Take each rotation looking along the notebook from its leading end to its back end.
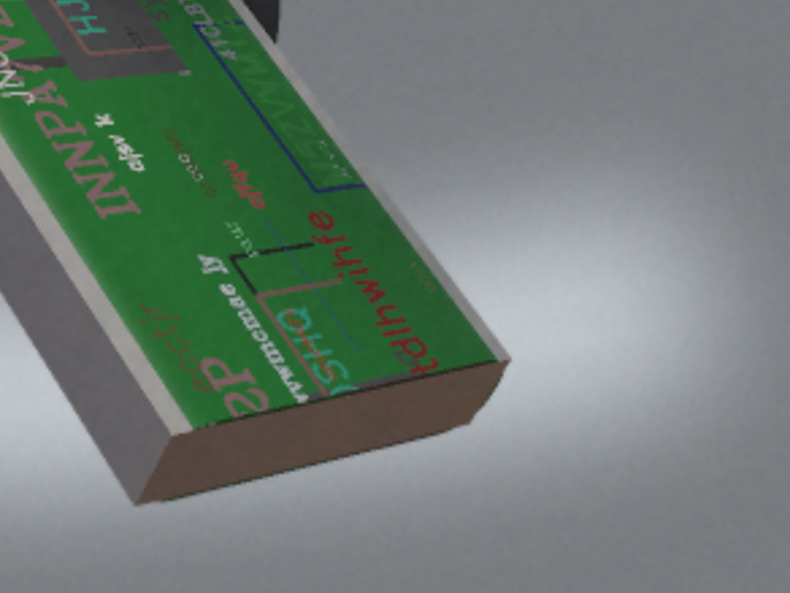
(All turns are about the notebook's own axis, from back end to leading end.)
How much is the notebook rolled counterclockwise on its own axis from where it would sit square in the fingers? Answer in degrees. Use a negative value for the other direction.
-6
